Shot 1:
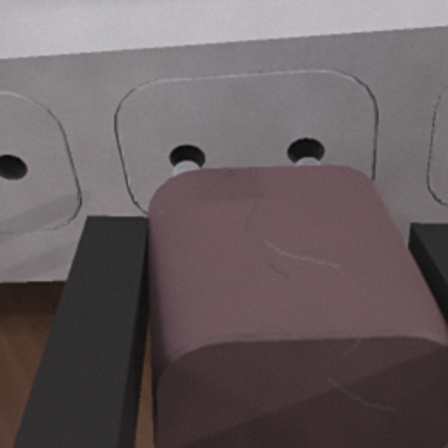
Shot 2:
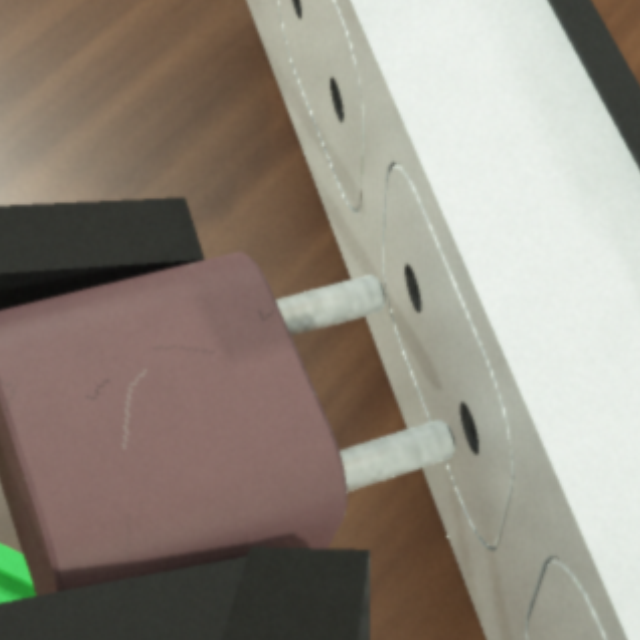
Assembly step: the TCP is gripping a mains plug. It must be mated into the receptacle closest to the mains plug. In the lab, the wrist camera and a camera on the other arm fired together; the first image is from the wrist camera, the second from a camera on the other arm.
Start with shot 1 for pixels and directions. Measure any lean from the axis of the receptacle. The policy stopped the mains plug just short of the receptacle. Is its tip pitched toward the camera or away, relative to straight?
Its tip is pitched away from the camera.

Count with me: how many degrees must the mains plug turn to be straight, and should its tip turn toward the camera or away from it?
9 degrees, toward the camera.

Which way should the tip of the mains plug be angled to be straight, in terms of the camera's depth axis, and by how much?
Toward the camera, 9°

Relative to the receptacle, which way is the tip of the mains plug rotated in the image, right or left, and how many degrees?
Left, 6 degrees

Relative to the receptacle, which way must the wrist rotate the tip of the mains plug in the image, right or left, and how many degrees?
Right, 6 degrees

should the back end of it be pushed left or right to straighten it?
left

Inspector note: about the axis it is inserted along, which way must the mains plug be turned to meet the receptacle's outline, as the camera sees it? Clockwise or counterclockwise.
counterclockwise
